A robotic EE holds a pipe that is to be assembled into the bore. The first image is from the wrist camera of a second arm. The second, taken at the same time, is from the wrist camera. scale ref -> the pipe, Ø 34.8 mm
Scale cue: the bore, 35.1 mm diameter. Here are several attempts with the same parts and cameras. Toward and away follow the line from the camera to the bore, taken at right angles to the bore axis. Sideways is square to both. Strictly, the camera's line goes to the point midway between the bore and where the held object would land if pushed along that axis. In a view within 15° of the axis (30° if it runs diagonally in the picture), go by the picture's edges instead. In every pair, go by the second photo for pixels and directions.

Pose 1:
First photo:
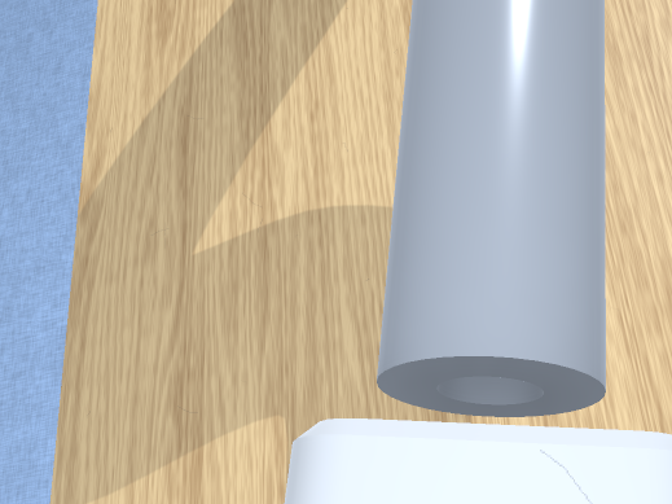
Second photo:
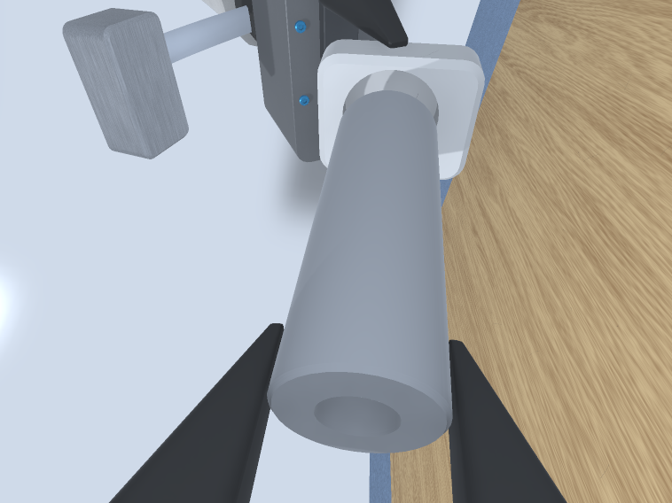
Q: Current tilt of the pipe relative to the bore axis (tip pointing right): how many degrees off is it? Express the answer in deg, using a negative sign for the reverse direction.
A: 1

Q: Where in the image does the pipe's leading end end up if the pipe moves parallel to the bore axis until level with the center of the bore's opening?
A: (387, 122)

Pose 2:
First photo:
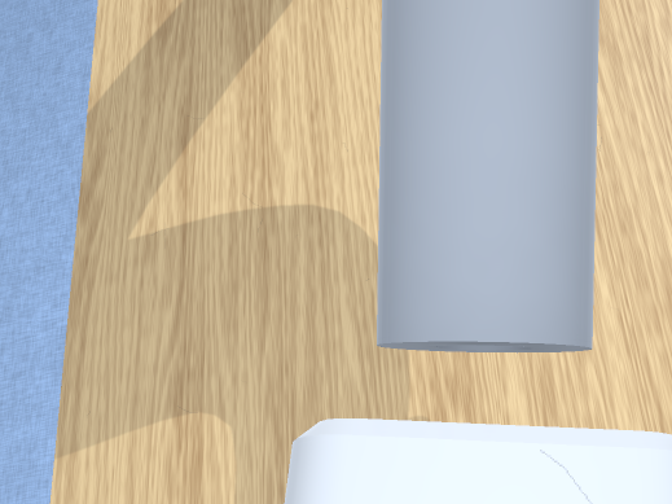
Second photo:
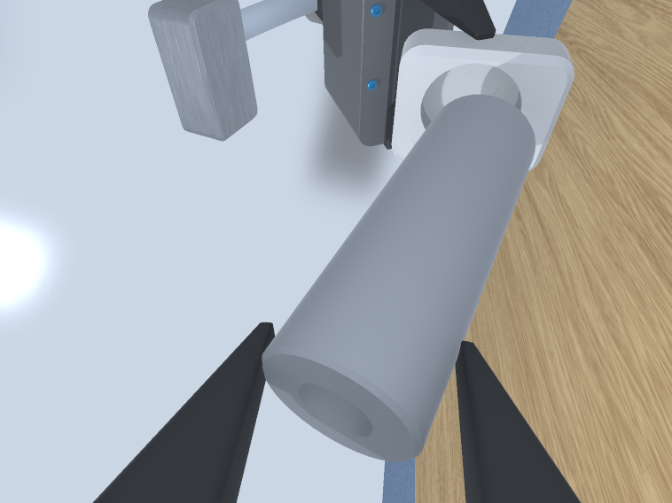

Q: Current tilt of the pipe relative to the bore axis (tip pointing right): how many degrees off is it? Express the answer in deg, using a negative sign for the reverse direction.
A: 17

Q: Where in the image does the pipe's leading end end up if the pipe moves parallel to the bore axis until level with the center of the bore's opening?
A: (478, 113)

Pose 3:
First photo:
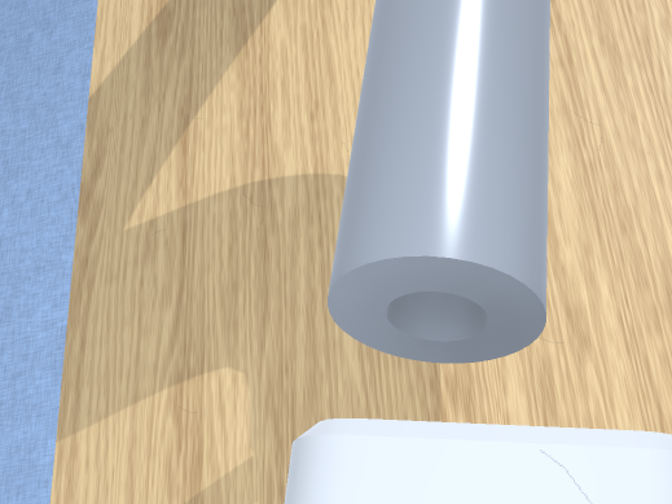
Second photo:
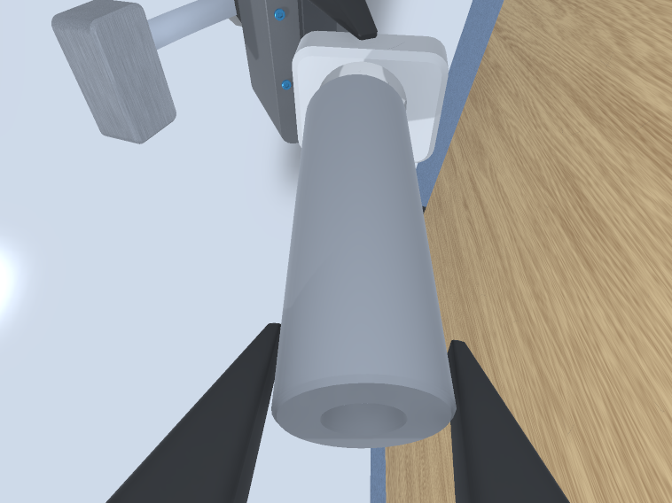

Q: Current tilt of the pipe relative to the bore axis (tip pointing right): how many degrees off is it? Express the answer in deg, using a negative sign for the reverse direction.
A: -6

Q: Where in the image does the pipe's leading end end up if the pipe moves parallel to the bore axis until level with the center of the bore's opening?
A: (360, 89)

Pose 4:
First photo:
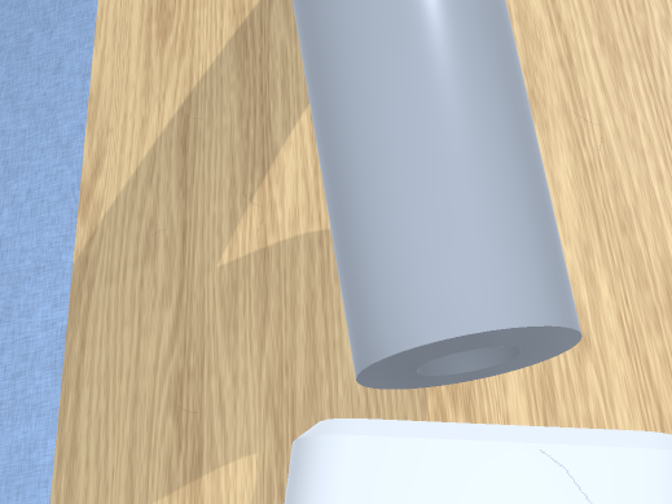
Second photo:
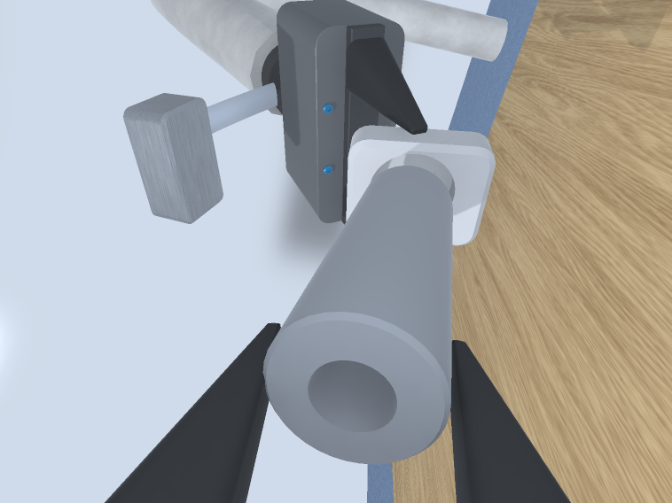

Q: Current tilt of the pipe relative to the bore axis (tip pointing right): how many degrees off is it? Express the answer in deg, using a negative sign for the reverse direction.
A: 6

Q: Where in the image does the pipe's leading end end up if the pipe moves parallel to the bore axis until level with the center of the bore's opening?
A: (406, 189)

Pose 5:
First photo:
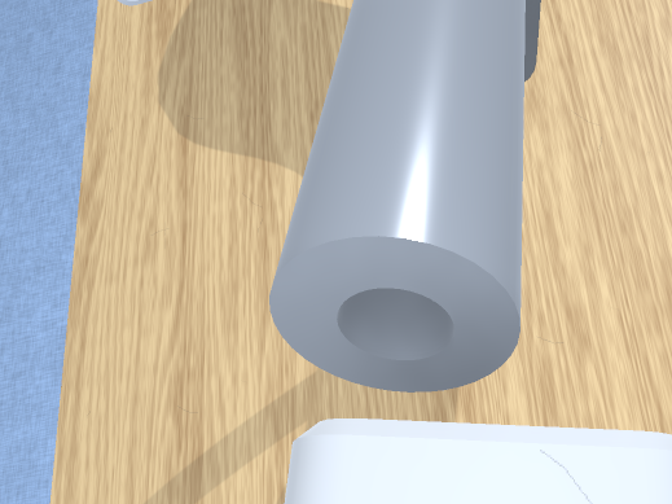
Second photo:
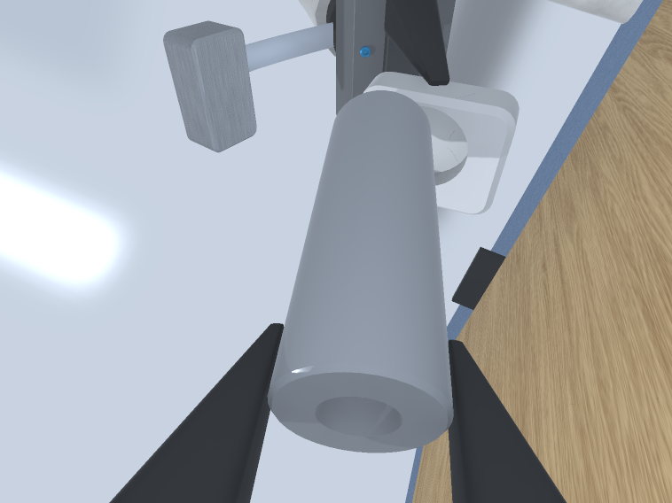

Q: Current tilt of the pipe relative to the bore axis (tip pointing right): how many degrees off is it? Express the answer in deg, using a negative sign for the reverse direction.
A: -14

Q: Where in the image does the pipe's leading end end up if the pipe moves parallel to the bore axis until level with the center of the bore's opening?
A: (394, 116)

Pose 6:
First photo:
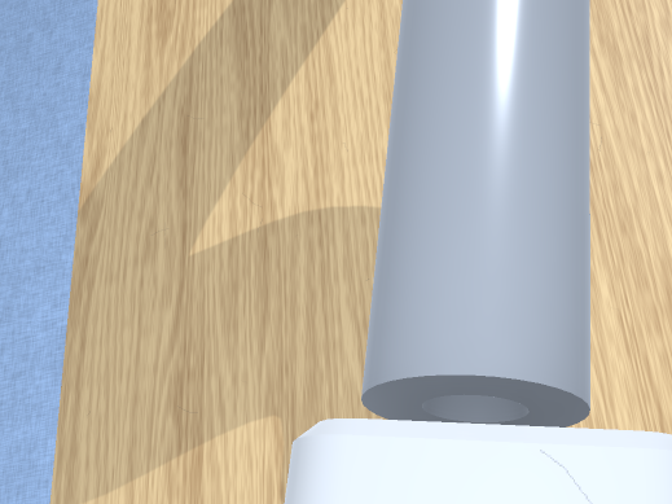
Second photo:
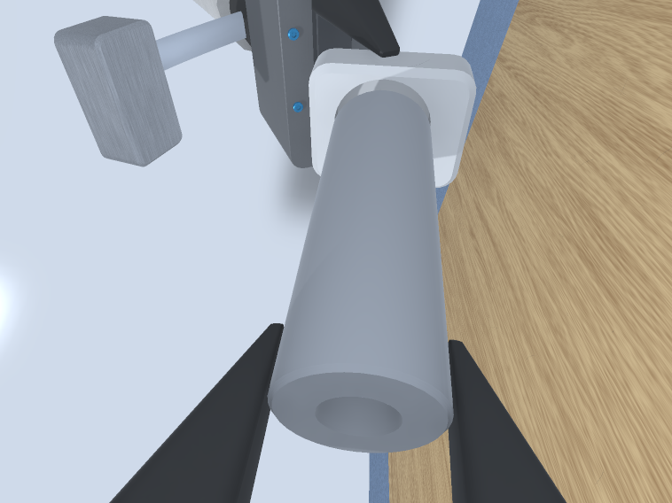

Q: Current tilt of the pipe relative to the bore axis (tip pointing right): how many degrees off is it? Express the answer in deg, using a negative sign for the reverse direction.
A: 0

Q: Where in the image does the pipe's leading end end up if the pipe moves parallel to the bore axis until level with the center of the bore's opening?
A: (381, 126)
